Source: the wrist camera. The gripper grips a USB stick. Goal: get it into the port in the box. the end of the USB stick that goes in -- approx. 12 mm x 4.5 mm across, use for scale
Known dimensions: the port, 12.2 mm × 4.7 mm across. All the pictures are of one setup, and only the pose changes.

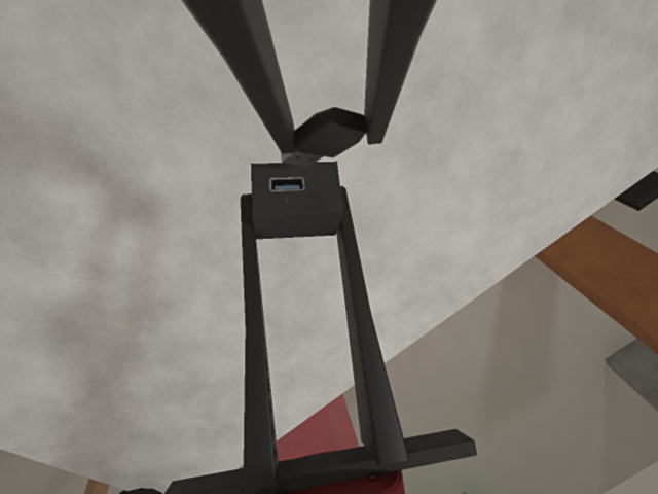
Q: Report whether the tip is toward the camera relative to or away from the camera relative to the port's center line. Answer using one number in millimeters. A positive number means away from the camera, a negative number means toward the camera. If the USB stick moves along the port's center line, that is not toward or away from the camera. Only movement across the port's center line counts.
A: 3.2

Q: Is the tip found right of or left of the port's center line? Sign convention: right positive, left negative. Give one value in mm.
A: 2.4

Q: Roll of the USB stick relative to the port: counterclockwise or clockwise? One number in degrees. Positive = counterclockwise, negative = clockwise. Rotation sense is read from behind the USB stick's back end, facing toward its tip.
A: 6.1

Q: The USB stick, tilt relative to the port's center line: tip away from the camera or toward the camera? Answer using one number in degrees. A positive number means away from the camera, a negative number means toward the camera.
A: 4.9

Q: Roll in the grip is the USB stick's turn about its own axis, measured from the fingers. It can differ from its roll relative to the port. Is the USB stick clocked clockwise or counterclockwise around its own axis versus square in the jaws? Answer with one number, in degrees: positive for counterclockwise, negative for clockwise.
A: 3.0
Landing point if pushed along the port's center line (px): (293,177)

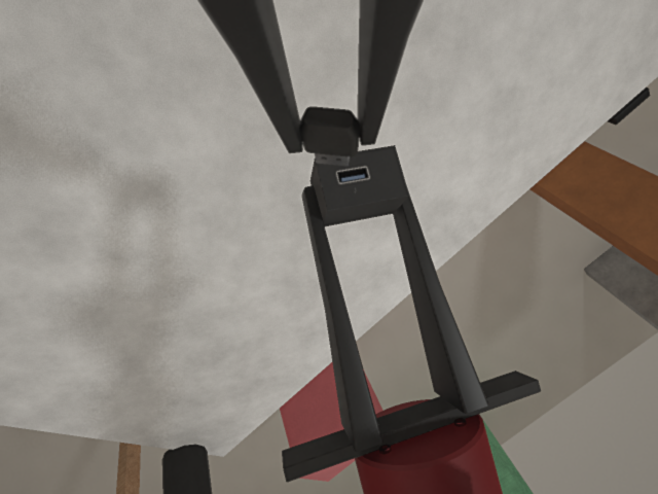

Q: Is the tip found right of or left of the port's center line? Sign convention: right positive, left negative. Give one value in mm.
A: -9.4

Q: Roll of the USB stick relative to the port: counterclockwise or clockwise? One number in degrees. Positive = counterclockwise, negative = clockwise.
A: -20.3

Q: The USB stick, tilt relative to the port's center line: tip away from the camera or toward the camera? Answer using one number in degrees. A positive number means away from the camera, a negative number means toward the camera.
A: 5.9

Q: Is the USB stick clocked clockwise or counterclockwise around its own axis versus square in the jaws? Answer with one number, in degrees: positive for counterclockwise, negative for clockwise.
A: -12.6
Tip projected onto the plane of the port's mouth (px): (328,172)

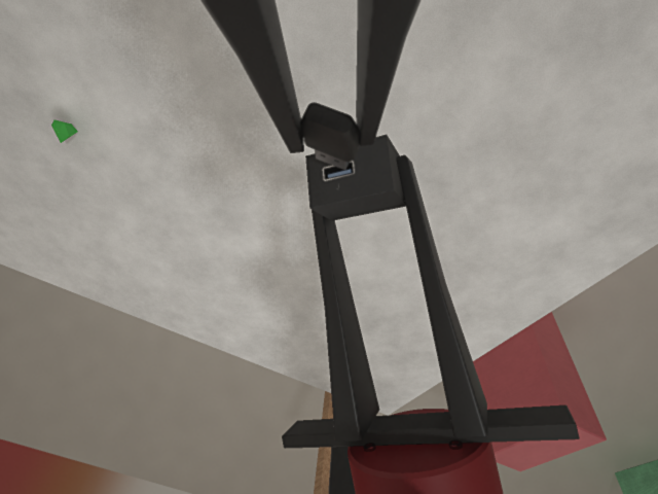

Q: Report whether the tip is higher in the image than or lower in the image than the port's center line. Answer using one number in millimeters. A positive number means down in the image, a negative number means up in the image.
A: -0.8

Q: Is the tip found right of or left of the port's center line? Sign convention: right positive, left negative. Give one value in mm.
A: 1.8

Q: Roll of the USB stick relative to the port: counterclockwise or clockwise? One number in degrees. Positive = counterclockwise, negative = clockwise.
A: -28.8

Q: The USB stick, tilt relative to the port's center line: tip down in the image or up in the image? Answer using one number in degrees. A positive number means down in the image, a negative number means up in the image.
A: 0.9

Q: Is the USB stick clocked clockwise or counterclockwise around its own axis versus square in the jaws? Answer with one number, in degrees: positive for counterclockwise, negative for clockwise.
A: -28.8
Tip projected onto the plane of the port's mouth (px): (342,168)

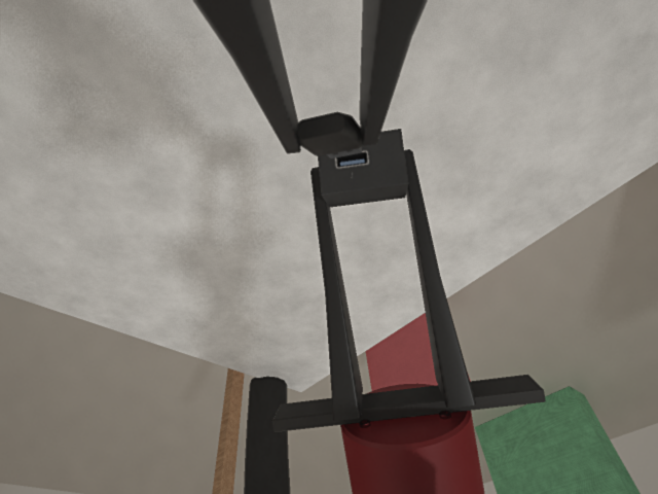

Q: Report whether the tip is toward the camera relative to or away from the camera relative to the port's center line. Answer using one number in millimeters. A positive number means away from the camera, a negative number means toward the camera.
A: -0.1

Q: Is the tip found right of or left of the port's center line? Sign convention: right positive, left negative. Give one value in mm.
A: -1.4

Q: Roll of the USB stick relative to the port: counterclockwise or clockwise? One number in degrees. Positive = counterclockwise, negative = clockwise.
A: 0.0

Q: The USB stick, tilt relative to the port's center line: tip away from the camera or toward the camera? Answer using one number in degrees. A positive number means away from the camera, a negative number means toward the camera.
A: 4.7

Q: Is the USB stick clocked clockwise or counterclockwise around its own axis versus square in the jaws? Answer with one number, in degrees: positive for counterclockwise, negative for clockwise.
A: 1.2
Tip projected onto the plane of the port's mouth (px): (348,160)

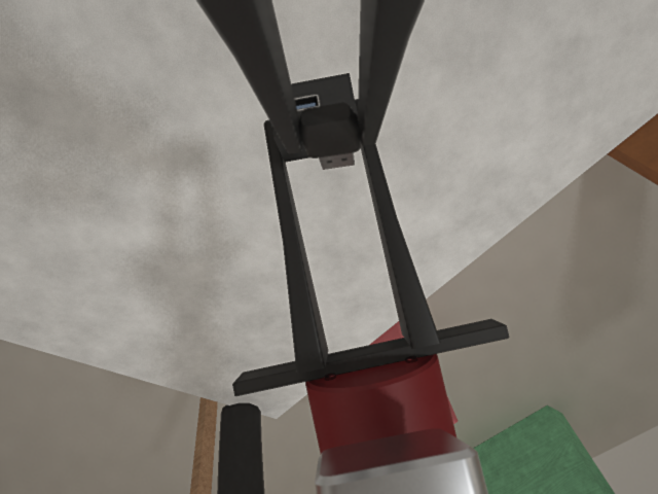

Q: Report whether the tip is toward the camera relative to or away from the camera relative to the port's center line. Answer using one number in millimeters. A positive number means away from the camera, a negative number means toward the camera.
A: -31.2

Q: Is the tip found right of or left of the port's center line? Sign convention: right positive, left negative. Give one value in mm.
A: 8.9

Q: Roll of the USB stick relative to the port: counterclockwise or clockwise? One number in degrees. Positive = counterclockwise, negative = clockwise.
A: -3.8

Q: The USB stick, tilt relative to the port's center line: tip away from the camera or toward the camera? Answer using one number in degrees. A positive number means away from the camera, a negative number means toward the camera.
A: -3.9

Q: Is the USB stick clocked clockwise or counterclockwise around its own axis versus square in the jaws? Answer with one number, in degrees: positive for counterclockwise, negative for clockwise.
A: -0.2
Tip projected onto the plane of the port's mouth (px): (339,169)

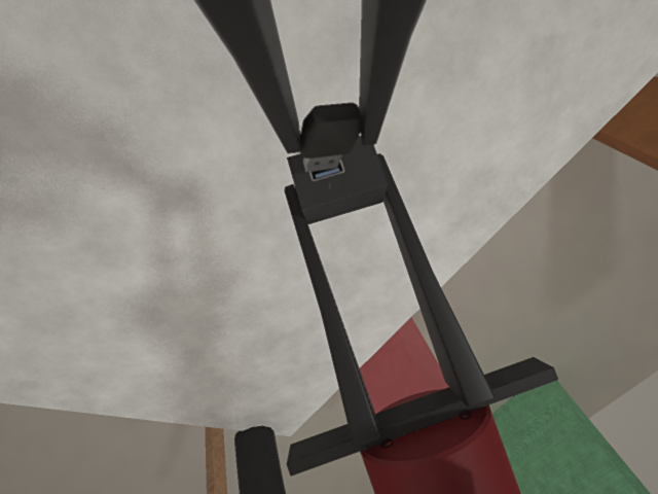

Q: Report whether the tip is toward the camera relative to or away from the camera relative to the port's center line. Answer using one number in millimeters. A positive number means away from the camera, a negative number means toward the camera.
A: -1.3

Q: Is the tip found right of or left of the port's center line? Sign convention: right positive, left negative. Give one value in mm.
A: -2.1

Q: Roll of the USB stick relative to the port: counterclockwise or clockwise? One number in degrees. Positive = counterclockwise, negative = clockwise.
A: -3.1

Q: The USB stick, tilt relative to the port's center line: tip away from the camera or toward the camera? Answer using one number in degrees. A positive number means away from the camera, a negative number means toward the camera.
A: -5.6

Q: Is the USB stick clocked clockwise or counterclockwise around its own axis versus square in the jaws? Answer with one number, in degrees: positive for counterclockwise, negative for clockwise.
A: 8.7
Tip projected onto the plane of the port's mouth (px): (322,174)
